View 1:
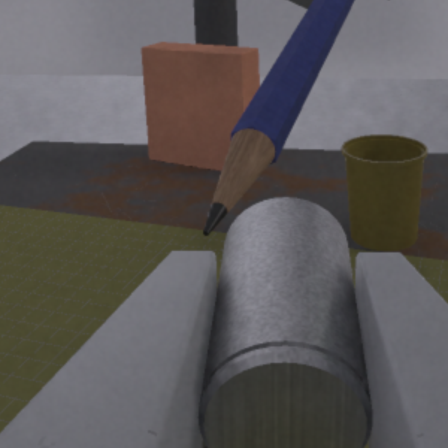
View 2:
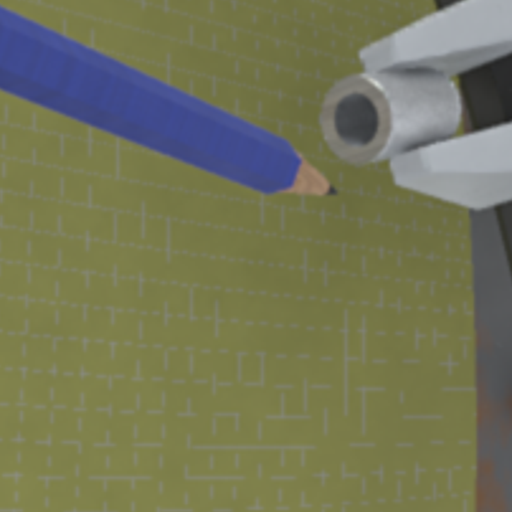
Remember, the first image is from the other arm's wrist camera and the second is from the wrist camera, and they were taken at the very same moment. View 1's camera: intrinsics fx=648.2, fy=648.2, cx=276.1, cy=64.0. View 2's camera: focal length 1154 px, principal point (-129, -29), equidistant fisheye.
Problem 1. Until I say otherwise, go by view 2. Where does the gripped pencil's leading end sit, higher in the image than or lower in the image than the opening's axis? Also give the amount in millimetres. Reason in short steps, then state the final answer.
Leading end at (335, 192), opening at (356, 120)
Gap along the axis ≈ 8.9 mm
Pushed straight in, it lands at (359, 186)
Its miss has a component of 65.9 px down in the image
Scale that way ≈ 5.04 px/mm
Offset = 65.9 / 5.04 = 13.1 mm
Answer: 13.1 mm lower

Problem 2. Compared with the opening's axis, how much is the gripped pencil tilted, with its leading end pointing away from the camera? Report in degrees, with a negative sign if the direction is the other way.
9

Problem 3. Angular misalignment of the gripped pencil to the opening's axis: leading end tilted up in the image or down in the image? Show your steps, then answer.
Leading end at (335, 192)
50 mm back along its center line: (195, 132)
If it were straight, that would be at (164, 232)
The difference has a component of 92.4 px up in the image
At about 6.21 px/mm, that's 92.4 / 6.21 = 14.9 mm
Its tail end leans asin(14.9 / 50) = 17° that way, so its leading end points down in the image
Answer: Down

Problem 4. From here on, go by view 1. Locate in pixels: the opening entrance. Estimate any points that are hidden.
(286, 250)

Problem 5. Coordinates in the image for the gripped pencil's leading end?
(205, 233)

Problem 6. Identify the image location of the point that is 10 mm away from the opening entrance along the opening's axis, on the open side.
(286, 212)

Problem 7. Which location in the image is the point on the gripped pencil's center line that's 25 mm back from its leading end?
(256, 142)

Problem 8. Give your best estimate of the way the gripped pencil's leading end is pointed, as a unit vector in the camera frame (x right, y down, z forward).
[-0.29, 0.48, -0.83]

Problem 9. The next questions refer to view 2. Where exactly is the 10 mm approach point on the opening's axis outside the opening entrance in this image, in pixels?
(328, 124)

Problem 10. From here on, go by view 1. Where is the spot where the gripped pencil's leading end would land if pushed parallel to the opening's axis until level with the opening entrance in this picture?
(198, 268)
